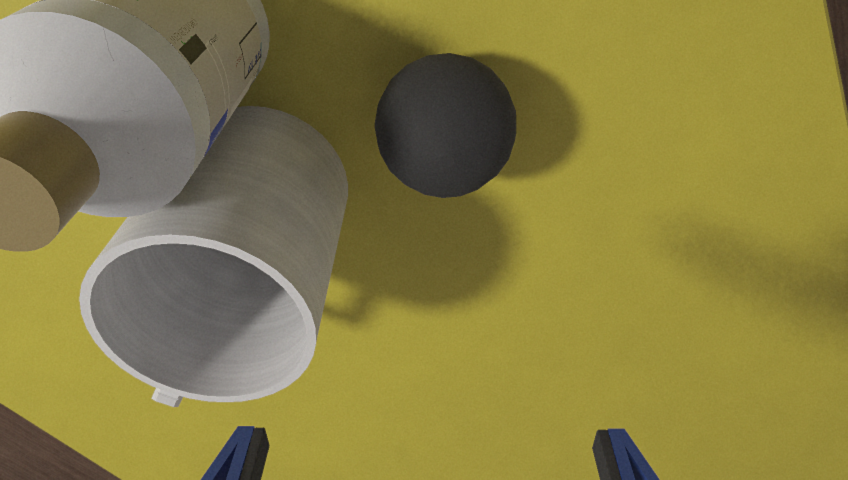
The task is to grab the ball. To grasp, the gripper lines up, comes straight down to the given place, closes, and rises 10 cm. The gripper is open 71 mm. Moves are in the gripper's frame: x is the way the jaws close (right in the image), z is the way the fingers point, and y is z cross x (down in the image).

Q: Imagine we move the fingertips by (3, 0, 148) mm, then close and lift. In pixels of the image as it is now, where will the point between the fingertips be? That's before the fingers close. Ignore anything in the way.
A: (437, 134)

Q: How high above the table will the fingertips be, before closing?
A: 30 mm

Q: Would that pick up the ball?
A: Yes
